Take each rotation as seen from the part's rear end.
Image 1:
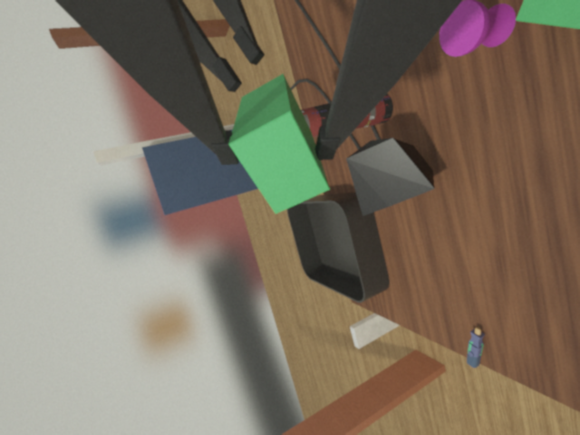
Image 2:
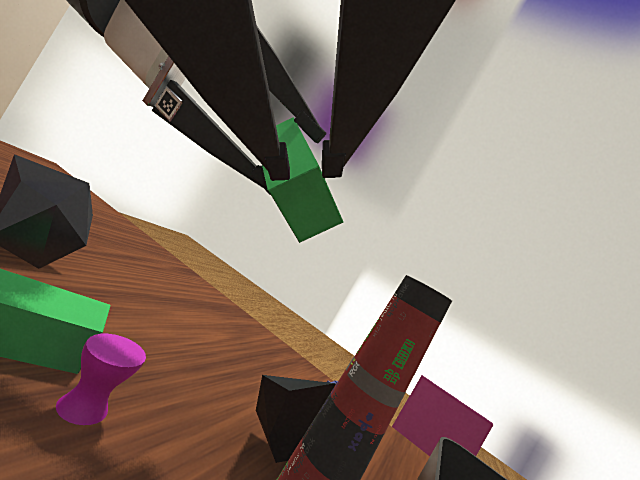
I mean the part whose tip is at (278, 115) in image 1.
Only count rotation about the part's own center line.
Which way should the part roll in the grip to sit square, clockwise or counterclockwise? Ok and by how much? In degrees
clockwise, 25°
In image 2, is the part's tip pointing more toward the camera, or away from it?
toward
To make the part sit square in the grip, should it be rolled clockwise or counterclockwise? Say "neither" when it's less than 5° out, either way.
clockwise
